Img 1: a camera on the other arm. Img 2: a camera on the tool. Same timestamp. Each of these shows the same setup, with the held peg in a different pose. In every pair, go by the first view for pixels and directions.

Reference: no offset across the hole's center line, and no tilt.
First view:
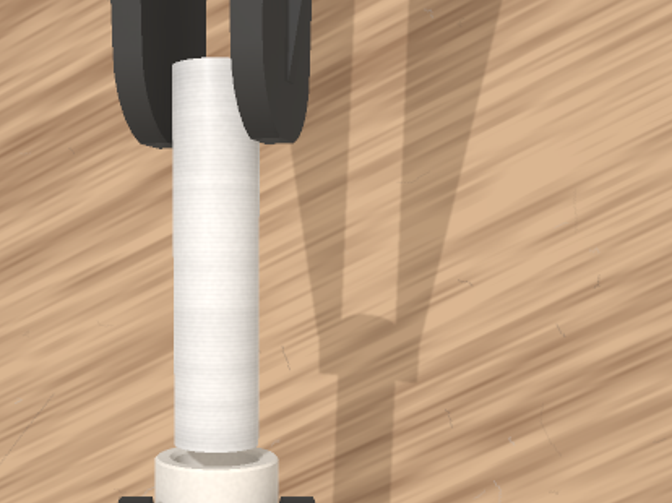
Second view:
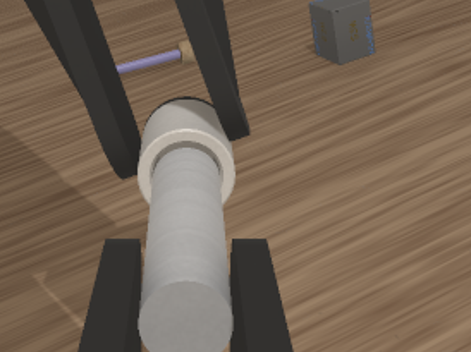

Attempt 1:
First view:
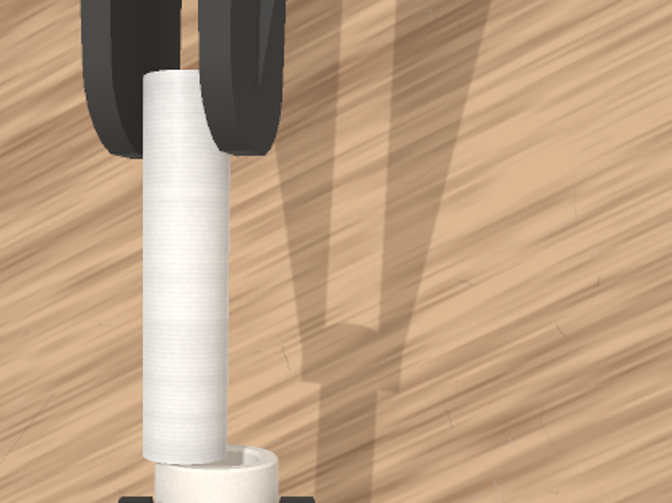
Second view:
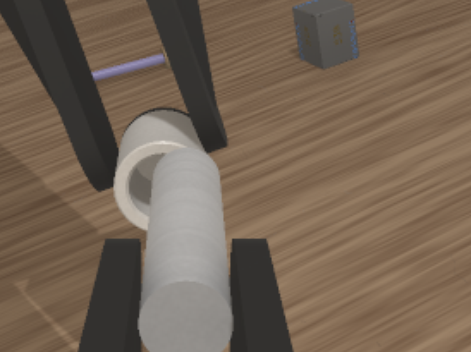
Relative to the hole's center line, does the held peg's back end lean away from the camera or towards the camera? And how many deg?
0°
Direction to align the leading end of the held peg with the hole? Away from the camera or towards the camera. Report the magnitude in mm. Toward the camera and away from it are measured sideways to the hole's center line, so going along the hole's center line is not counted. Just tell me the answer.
0.1 mm away
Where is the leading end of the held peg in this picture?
[184, 454]
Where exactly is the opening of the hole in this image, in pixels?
[216, 455]
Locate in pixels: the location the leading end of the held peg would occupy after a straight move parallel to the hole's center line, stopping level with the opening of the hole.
[184, 456]
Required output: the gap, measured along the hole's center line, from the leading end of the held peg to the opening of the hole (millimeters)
0.2

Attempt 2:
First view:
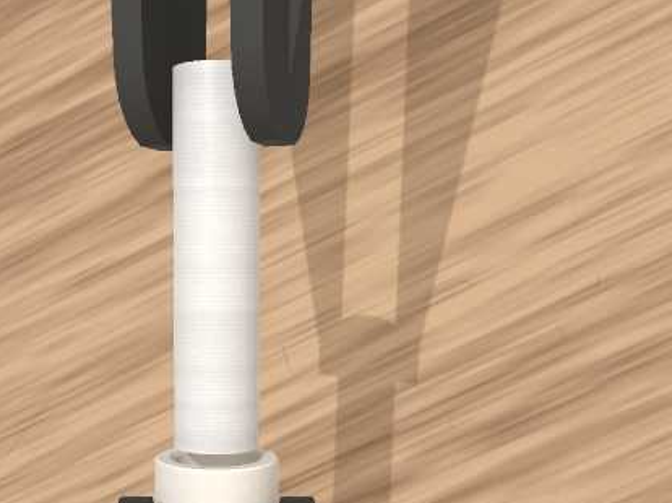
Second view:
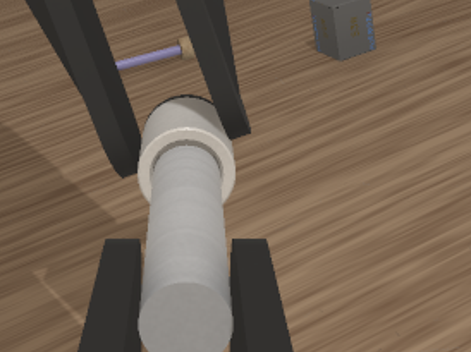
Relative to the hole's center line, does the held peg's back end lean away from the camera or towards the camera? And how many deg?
0°
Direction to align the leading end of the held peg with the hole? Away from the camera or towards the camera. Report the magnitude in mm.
0.1 mm away
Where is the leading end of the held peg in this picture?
[216, 445]
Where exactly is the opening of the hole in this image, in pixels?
[216, 455]
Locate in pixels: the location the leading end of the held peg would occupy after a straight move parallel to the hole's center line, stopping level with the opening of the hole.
[216, 456]
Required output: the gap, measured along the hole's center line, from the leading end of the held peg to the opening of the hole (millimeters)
1.6

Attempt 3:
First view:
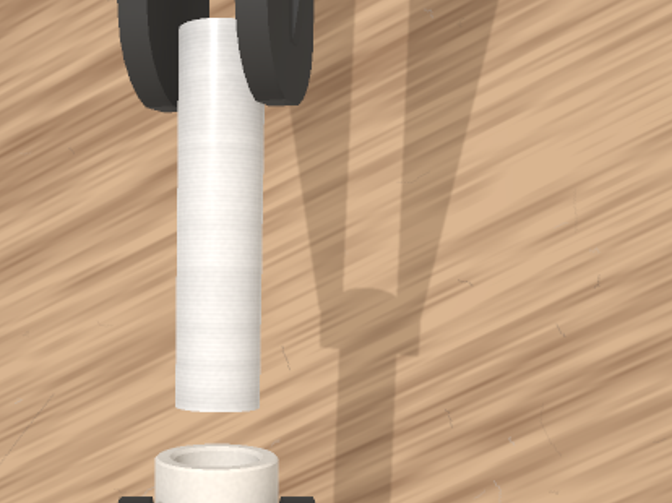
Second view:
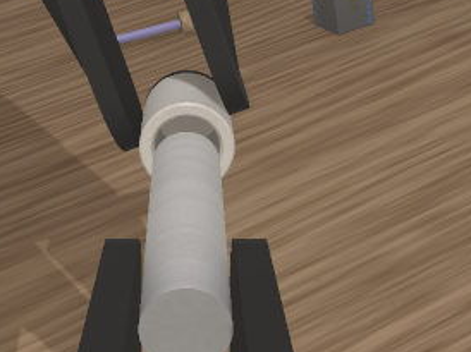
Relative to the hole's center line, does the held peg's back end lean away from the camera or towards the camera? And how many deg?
2° away
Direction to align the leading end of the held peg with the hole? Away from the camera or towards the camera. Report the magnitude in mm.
0.0 mm
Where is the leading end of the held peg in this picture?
[217, 406]
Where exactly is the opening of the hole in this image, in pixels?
[216, 455]
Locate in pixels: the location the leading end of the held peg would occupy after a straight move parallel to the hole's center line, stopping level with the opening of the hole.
[217, 455]
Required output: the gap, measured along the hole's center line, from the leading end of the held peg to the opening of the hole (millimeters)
7.5

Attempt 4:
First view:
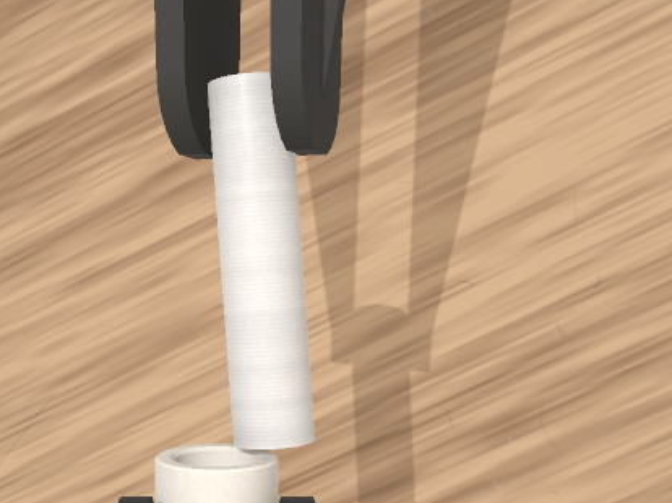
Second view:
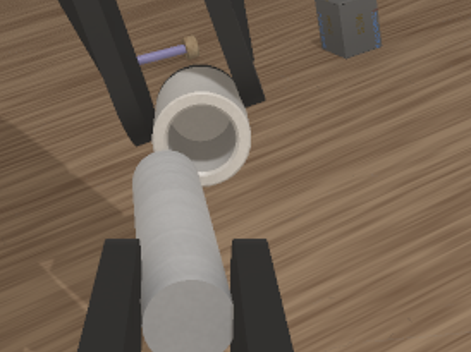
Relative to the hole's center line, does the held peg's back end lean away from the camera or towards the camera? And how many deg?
2° away
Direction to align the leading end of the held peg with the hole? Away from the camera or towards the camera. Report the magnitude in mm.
5.4 mm towards
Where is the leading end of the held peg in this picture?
[274, 441]
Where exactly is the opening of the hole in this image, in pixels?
[216, 455]
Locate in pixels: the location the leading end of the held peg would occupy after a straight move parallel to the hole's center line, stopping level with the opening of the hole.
[274, 448]
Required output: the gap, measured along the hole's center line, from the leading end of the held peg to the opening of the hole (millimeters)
1.1
